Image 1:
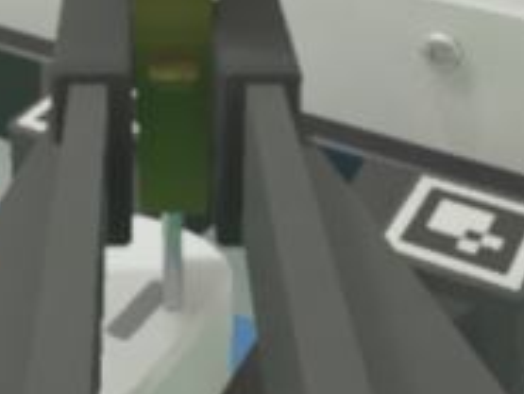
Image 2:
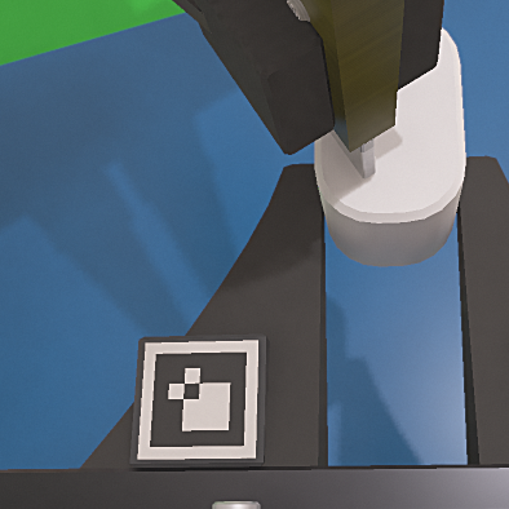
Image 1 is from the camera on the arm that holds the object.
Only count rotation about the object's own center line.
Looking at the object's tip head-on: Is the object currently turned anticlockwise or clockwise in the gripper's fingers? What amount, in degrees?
0°
